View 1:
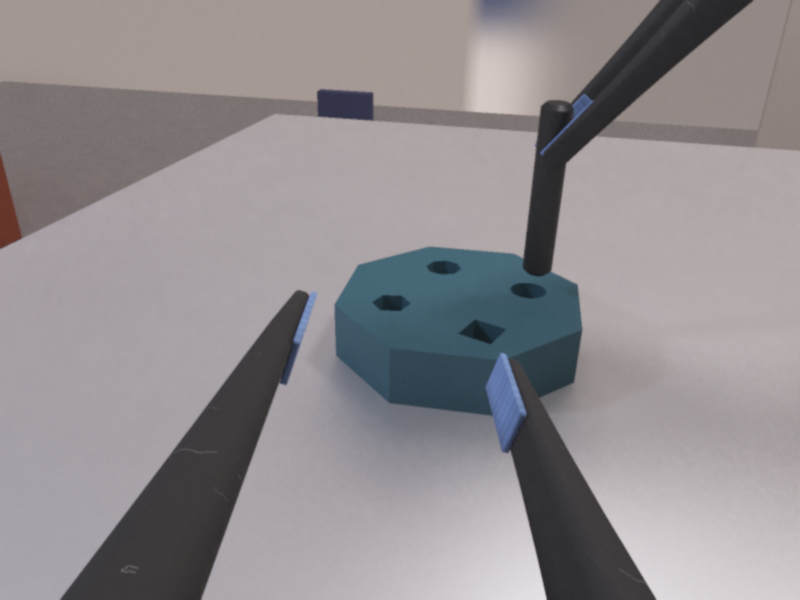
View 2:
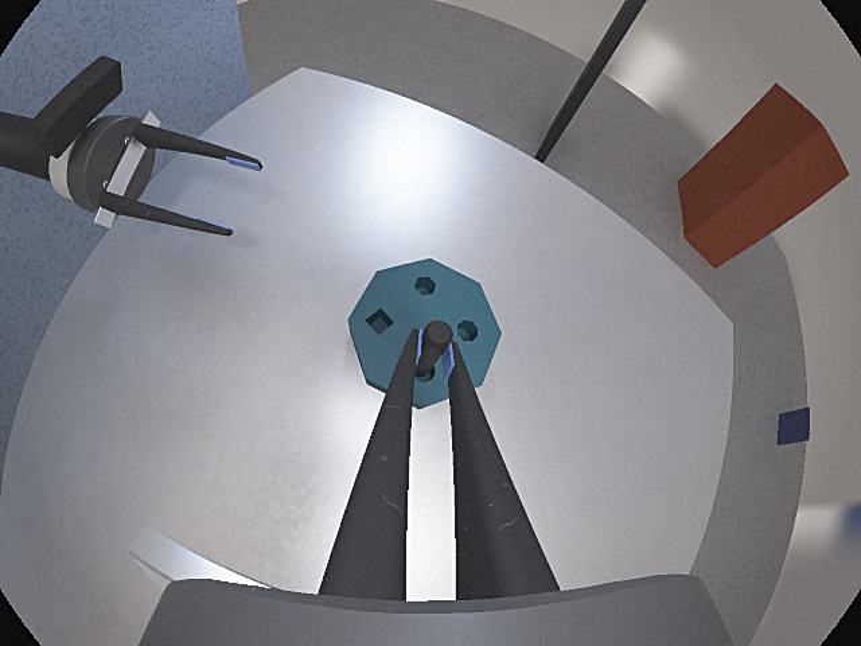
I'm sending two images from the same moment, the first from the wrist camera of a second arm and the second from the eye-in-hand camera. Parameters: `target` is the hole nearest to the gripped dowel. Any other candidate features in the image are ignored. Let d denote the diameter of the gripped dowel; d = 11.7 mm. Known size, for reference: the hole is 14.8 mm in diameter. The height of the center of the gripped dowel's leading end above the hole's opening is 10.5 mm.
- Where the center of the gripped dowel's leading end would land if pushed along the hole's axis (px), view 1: (533, 294)
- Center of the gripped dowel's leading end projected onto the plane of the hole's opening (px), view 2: (416, 371)
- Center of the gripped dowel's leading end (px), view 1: (536, 271)
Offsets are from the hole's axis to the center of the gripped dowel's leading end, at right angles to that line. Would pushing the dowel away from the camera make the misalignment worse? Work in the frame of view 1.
No
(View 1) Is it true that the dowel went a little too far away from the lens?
No
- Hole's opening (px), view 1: (528, 290)
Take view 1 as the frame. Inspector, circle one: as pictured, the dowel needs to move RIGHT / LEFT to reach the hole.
Left
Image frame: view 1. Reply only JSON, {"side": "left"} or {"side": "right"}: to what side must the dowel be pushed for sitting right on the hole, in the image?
{"side": "left"}
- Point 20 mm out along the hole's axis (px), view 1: (533, 245)
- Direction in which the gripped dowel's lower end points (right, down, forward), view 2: [-0.15, 0.34, 0.93]
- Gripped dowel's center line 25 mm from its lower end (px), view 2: (424, 358)
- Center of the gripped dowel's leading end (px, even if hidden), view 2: (419, 368)
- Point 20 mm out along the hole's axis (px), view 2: (429, 364)
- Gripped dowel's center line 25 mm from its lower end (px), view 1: (543, 213)
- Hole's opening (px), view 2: (423, 370)
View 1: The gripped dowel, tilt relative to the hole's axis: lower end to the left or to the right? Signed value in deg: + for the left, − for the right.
1
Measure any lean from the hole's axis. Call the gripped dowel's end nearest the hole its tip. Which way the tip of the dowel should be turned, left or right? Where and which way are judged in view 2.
It should be turned to the left.
